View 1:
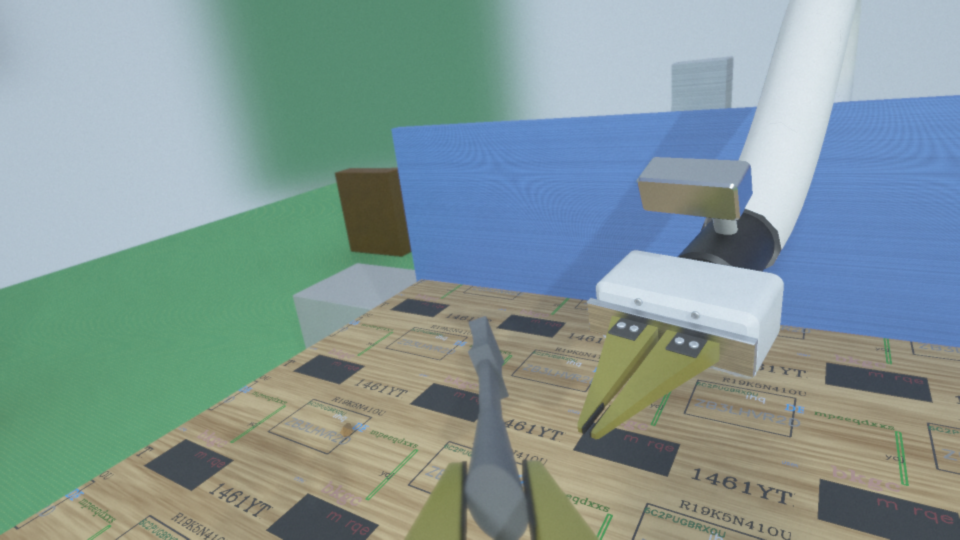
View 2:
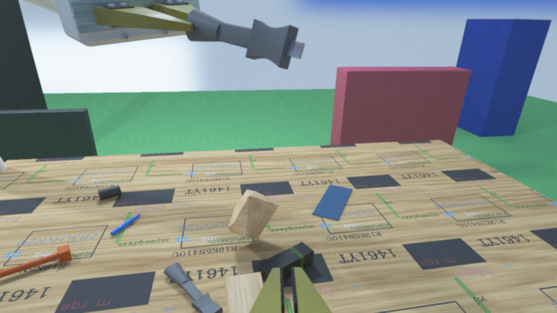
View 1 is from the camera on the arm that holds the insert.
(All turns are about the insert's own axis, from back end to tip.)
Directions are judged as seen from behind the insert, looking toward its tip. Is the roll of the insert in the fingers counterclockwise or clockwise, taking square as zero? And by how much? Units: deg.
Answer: counterclockwise, 20 degrees
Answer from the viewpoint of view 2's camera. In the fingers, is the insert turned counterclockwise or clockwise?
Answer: clockwise
